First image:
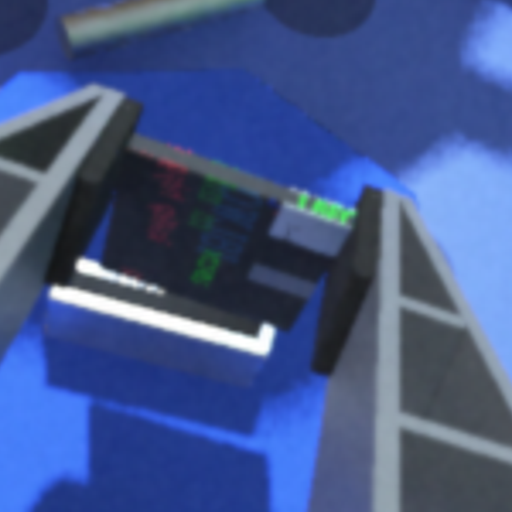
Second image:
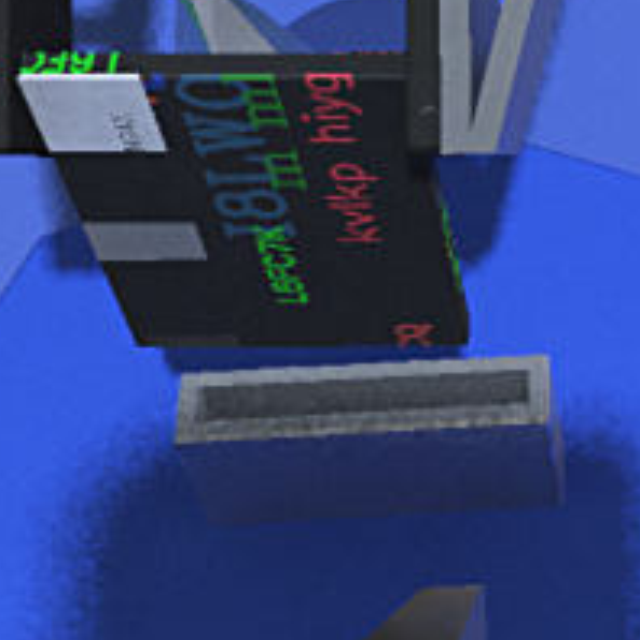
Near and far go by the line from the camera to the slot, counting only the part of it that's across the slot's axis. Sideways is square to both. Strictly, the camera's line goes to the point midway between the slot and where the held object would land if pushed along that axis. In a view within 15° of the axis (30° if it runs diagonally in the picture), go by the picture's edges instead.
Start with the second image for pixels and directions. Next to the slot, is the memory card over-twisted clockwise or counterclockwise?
clockwise
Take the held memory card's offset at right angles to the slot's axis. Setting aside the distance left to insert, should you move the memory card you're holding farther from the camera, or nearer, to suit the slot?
Nearer
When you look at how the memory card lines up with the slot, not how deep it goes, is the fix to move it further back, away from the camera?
No
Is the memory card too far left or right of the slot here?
left
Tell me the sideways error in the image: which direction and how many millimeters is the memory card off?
Left, 3 mm
